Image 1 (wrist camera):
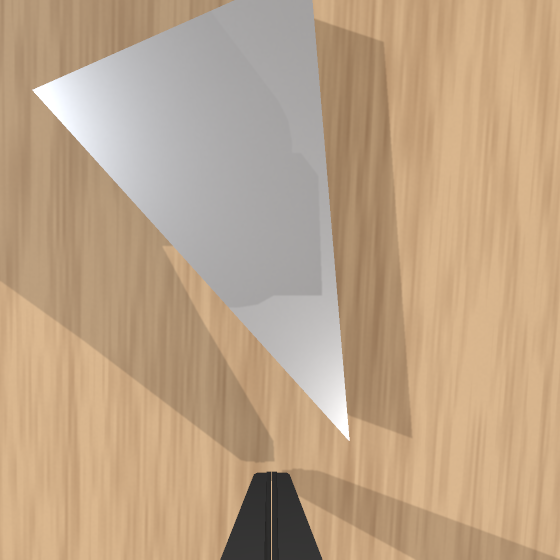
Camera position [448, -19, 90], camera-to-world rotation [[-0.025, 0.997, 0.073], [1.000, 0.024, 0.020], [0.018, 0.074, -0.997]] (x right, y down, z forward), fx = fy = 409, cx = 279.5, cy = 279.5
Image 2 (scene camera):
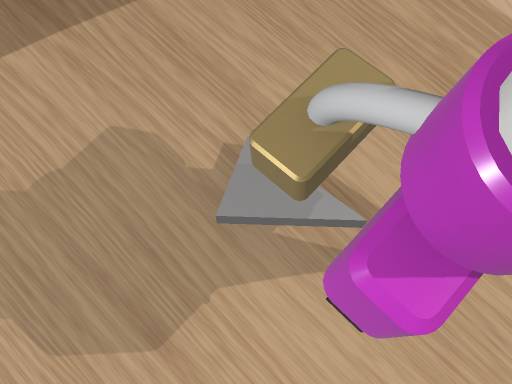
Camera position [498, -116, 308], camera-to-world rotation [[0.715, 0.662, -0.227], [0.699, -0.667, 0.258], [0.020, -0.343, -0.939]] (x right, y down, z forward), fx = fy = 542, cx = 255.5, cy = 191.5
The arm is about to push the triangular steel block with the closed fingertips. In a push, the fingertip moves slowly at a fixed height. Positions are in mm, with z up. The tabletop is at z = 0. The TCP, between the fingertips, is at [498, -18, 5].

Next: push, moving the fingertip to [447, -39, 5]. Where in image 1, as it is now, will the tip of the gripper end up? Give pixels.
[176, 242]

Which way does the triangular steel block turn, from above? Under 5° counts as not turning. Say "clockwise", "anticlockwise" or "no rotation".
no rotation

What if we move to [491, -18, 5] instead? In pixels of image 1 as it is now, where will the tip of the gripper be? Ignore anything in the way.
[272, 446]
